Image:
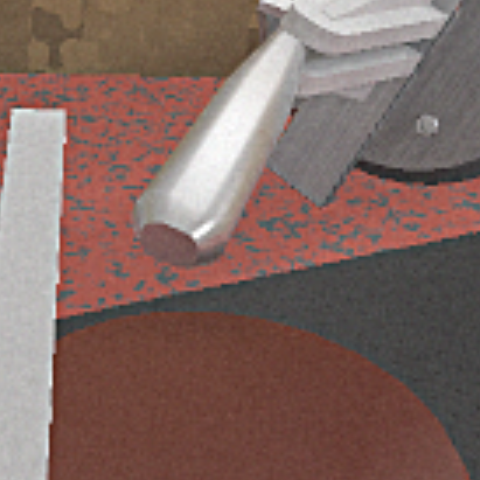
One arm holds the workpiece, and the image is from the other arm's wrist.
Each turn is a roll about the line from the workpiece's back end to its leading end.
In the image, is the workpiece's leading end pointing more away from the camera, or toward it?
toward
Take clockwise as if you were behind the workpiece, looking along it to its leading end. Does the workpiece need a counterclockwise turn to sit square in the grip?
yes
